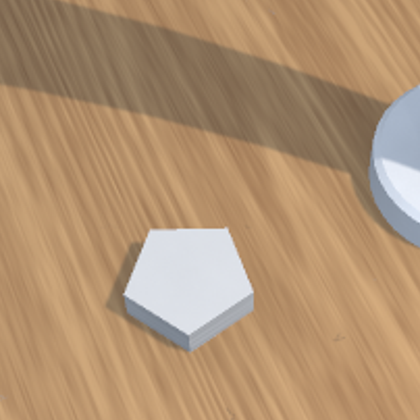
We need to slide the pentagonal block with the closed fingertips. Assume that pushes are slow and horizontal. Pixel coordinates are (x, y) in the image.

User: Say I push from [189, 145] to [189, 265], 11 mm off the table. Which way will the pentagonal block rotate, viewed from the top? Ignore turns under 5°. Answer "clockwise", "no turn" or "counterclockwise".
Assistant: no turn
